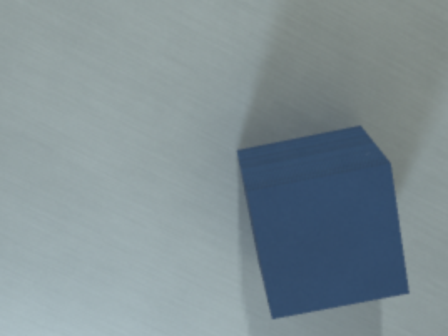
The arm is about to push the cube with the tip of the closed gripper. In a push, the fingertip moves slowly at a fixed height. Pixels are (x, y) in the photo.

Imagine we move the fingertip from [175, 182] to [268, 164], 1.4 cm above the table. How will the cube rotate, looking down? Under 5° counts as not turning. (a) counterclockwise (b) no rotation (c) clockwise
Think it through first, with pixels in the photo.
In the photo, it goes mostly right.
The center of mass is at [318, 218]. Projected to the push's height, it's at [315, 211].
The push's line passes above the center of mass.
Pushing right, above the center of mass, turns it clockwise.
Answer: c
